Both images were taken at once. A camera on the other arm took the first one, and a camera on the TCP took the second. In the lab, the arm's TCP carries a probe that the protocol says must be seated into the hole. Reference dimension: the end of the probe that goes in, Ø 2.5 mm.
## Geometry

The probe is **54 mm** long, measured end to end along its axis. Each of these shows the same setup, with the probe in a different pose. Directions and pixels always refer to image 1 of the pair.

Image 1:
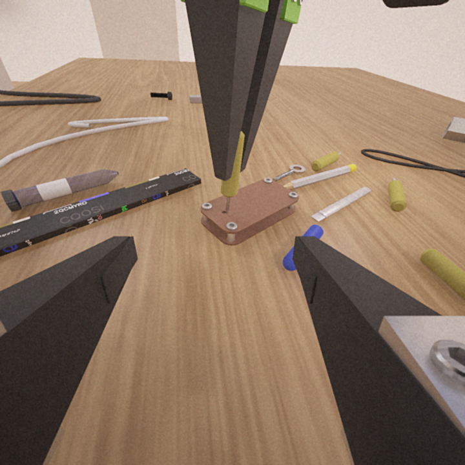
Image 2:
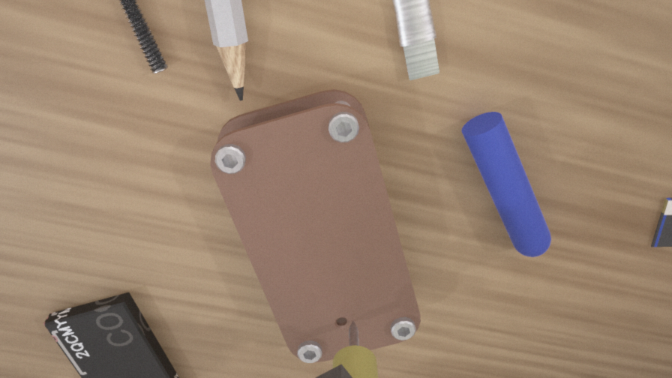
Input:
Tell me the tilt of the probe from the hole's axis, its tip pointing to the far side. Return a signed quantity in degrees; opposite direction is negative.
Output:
-4
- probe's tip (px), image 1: (226, 214)

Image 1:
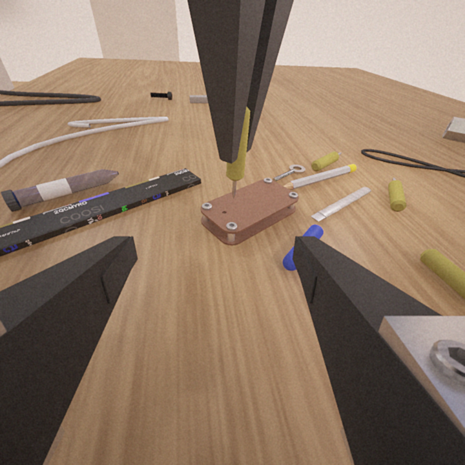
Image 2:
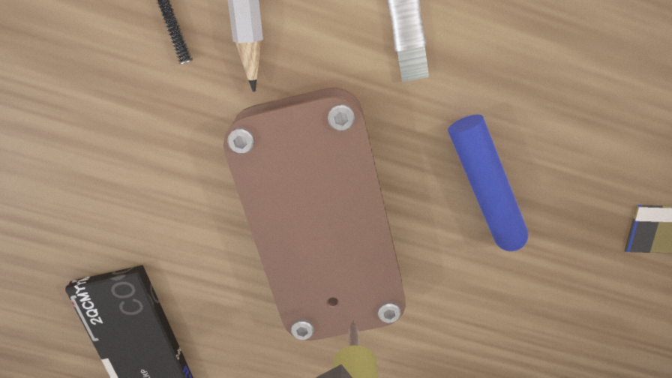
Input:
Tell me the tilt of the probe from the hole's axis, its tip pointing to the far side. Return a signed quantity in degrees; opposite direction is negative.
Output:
0
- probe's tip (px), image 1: (233, 198)

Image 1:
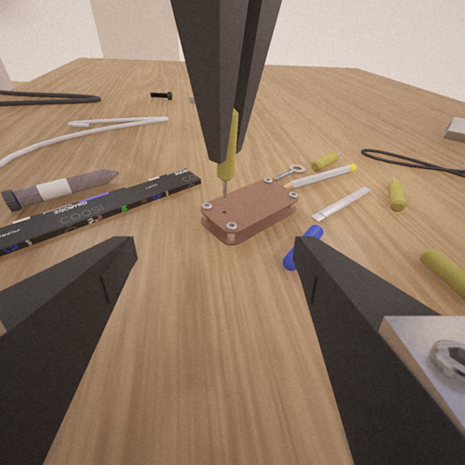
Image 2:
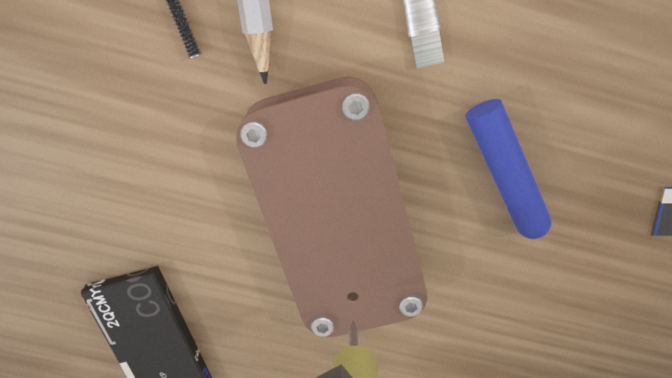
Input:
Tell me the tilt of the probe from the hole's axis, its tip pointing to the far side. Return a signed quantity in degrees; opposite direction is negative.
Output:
0
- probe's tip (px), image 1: (224, 198)

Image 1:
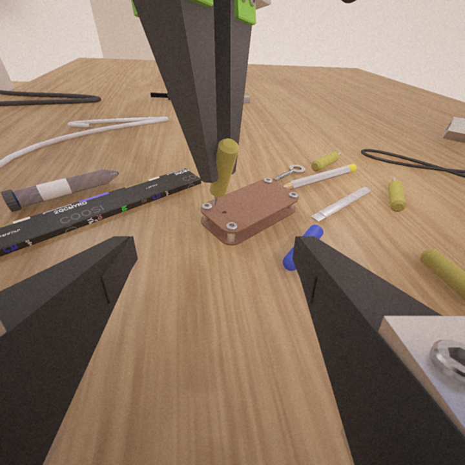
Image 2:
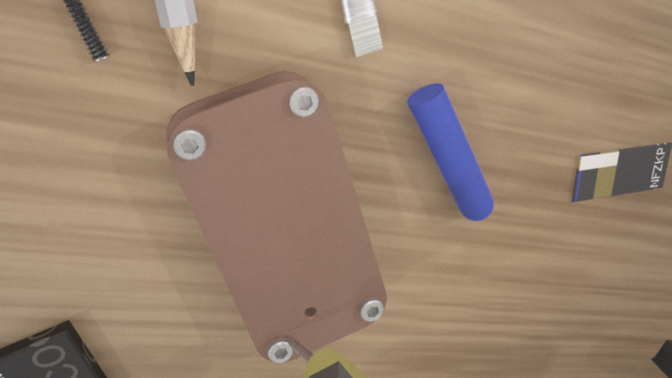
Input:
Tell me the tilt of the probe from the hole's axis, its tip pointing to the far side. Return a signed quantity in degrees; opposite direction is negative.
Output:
+18
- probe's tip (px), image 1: (214, 205)

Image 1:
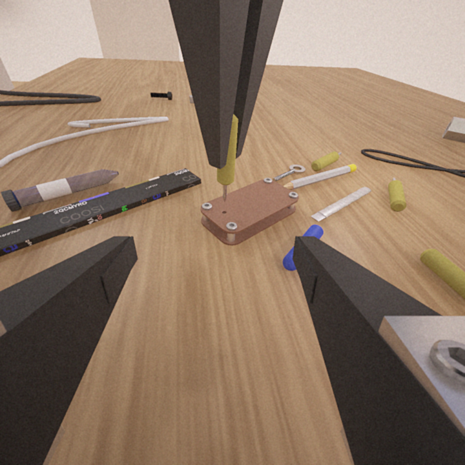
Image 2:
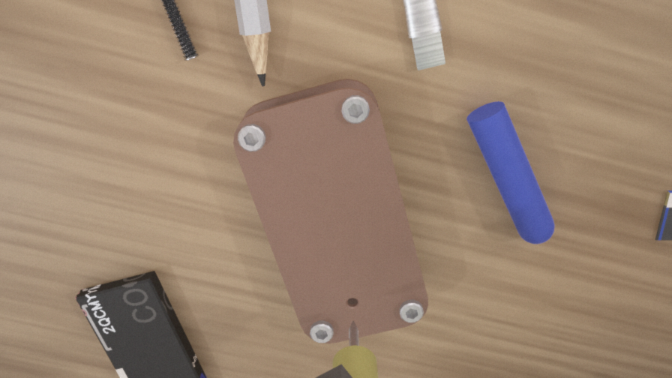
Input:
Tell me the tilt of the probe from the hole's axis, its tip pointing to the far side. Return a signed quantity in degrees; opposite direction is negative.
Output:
0
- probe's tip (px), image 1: (224, 202)

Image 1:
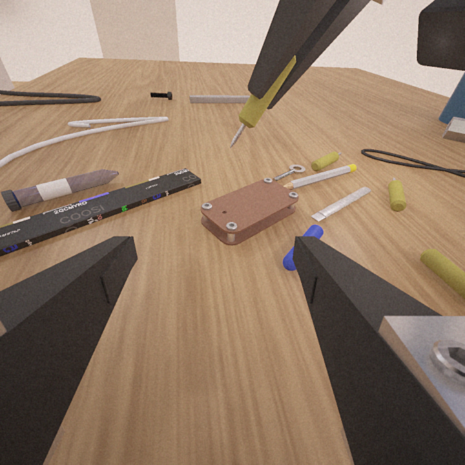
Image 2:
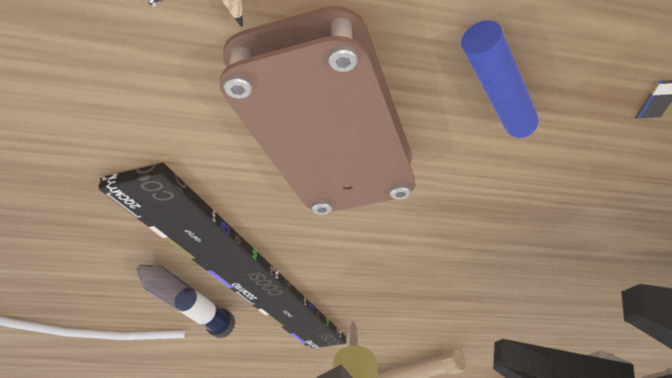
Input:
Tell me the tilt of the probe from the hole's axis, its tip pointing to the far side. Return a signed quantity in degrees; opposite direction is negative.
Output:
-17
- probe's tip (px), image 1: (230, 148)
